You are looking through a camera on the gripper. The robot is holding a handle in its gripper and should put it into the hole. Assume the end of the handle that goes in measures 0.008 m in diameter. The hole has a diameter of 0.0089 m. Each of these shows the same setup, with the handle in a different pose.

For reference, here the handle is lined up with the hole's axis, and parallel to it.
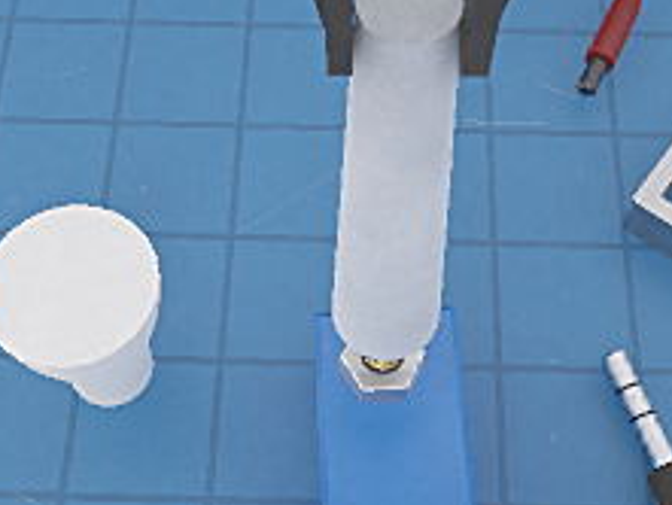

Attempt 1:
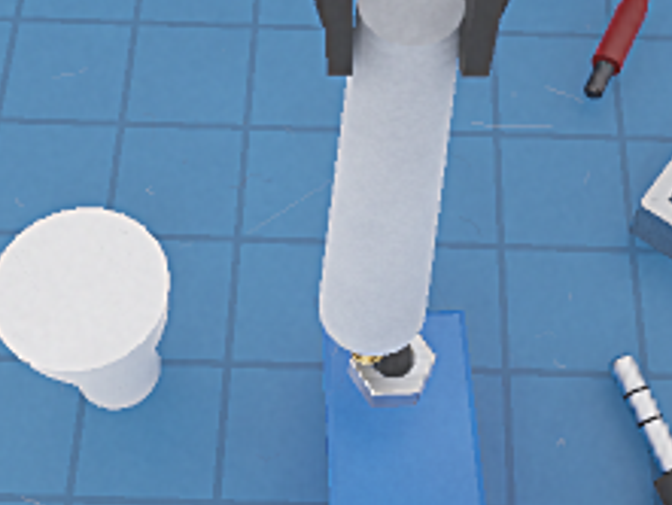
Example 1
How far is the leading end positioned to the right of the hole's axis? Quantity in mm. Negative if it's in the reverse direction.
-5.7
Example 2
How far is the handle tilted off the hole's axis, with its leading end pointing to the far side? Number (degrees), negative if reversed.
0
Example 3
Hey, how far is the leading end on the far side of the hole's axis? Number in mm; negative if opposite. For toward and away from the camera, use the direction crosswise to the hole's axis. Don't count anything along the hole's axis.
1.6
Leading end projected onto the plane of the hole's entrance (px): (367, 347)

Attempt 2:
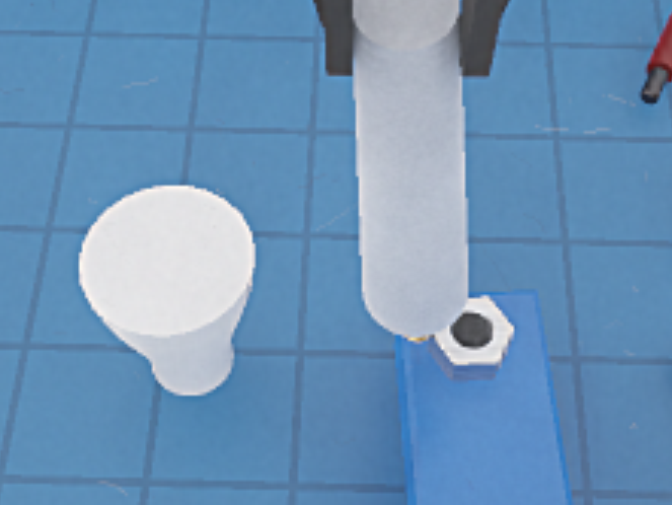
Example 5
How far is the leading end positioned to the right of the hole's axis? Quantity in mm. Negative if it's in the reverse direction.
-12.0
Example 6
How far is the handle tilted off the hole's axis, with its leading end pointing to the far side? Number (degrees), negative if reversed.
9
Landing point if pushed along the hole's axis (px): (416, 328)

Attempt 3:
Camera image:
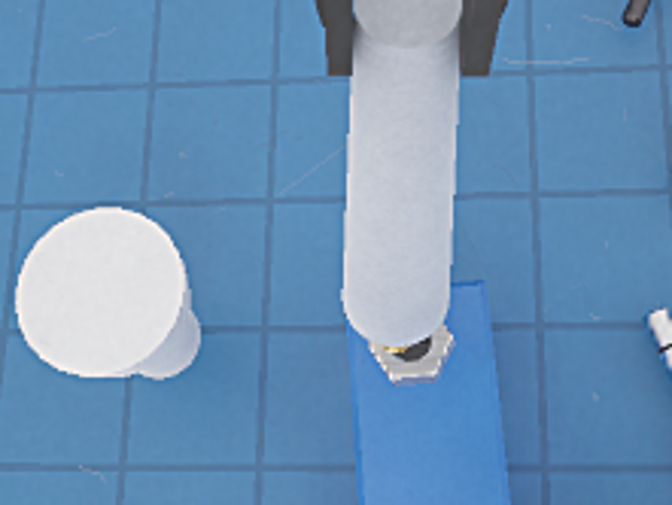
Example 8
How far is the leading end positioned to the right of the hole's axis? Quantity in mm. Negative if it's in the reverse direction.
-3.3
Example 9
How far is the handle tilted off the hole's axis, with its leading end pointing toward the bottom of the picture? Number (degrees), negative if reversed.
8
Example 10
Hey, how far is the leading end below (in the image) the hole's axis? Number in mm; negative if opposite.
-0.6
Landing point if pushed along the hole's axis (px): (394, 337)

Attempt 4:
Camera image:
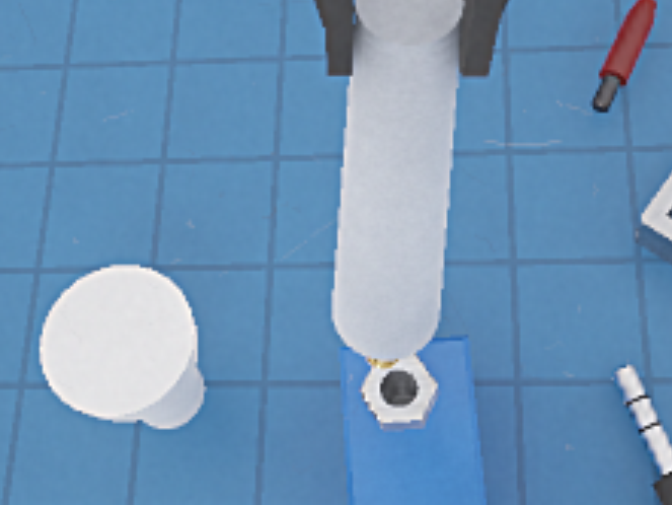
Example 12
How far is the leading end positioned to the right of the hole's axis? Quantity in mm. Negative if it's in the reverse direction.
-1.5
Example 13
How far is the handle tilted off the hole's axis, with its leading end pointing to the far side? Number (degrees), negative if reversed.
-3
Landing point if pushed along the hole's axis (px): (392, 388)

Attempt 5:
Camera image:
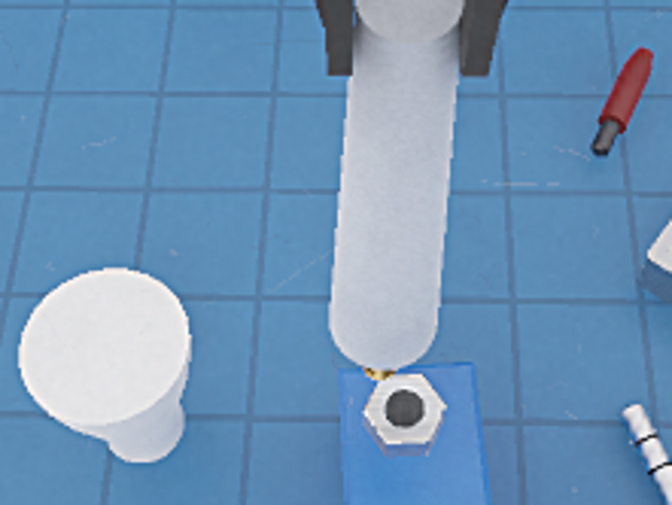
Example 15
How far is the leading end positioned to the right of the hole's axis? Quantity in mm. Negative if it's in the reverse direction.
-5.6
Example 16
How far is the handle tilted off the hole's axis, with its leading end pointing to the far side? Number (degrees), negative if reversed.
2
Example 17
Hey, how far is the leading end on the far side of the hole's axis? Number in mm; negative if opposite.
3.9
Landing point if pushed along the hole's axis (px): (379, 390)

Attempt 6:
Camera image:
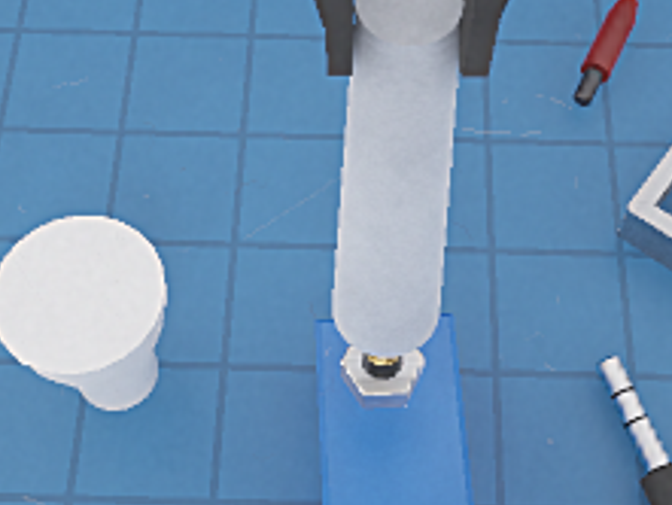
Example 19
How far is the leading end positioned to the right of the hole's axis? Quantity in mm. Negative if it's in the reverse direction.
-0.1
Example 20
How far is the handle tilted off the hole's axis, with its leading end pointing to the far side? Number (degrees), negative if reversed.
0
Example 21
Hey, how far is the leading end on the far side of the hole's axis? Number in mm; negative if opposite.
-0.3
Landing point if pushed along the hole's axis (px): (382, 360)

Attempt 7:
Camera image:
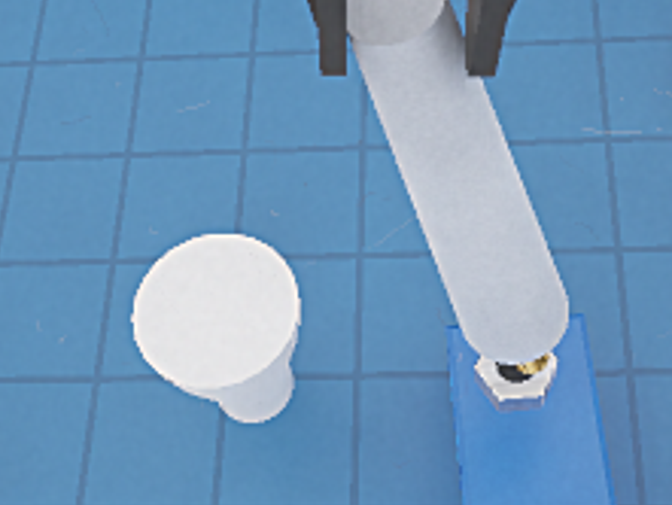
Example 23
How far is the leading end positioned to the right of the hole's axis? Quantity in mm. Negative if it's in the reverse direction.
3.1
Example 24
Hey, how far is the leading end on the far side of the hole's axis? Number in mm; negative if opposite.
-3.3
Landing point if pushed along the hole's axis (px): (529, 377)
